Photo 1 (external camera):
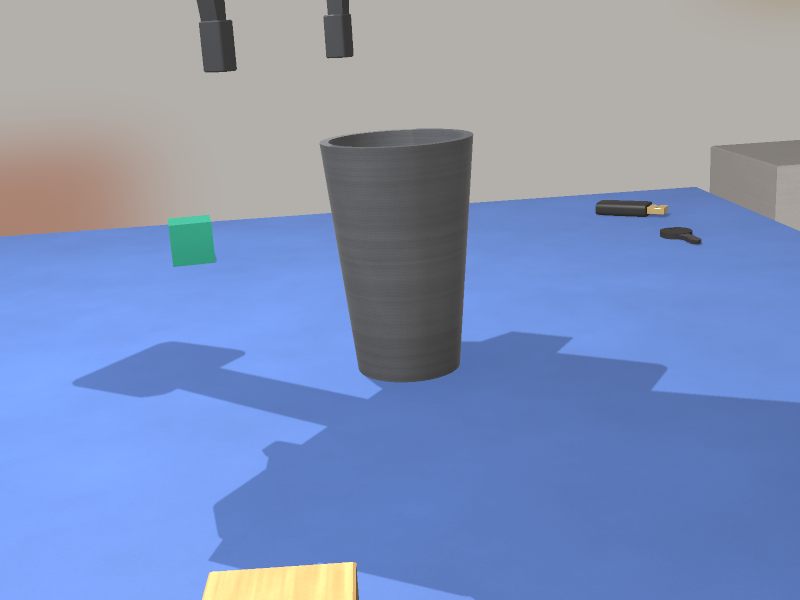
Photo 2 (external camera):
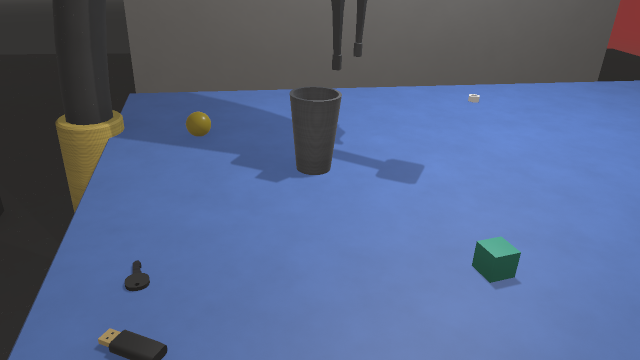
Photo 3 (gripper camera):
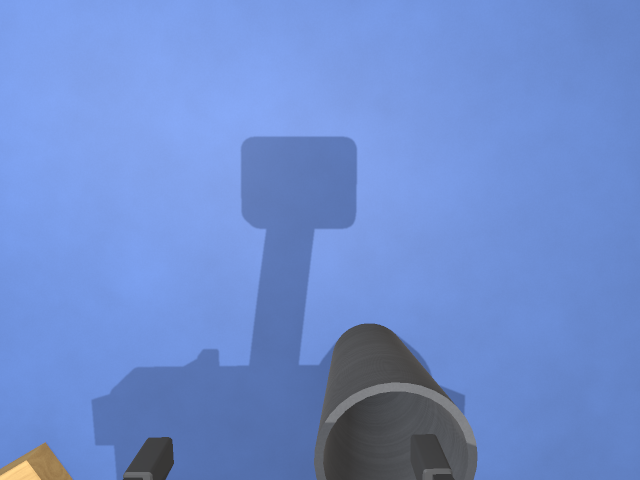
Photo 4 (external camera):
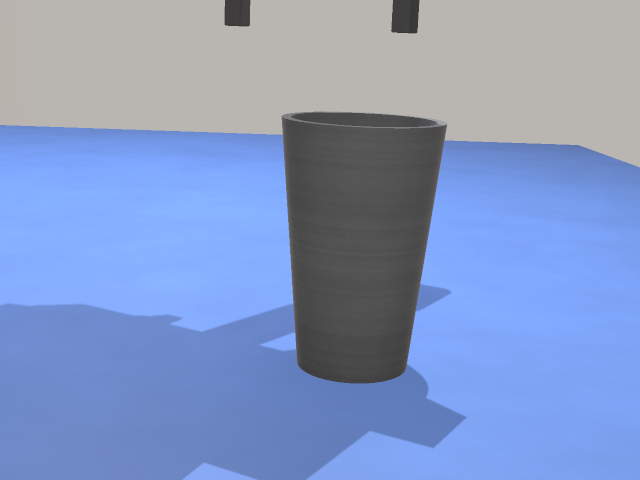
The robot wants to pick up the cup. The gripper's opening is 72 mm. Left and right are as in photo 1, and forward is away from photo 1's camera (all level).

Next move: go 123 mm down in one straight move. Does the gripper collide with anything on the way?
Yes.
